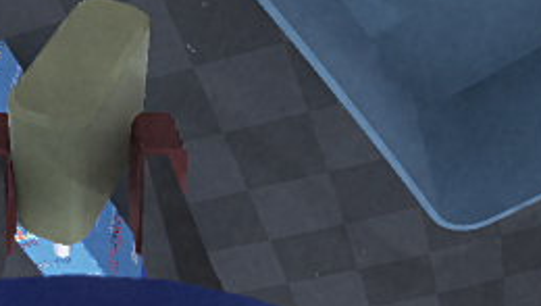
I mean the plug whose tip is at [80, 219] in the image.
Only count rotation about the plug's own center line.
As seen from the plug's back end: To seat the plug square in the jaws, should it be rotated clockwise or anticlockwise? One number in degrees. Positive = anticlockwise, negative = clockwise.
25
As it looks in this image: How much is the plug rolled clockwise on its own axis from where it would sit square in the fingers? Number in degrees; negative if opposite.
25
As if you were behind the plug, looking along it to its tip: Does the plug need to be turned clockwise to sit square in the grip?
no
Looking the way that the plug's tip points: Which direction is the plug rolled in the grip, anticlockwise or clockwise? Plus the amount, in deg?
25° clockwise
